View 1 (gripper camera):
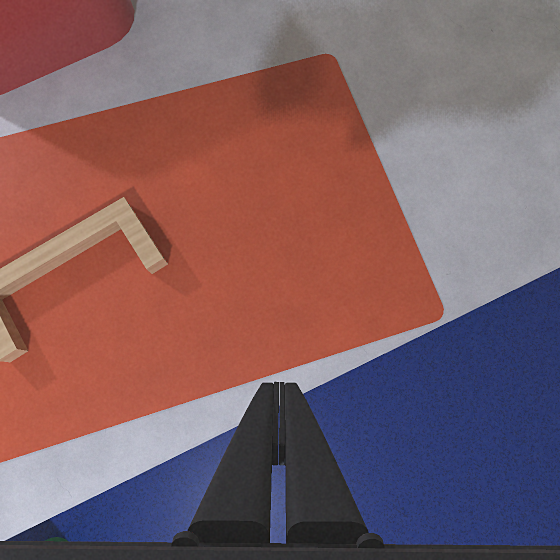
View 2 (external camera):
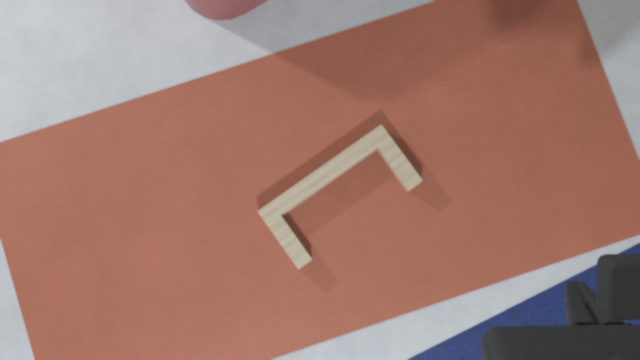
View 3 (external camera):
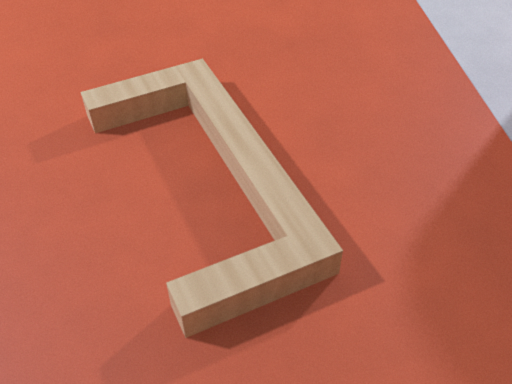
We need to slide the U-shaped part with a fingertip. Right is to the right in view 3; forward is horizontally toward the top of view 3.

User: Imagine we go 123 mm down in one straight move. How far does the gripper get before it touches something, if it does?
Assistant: All the way
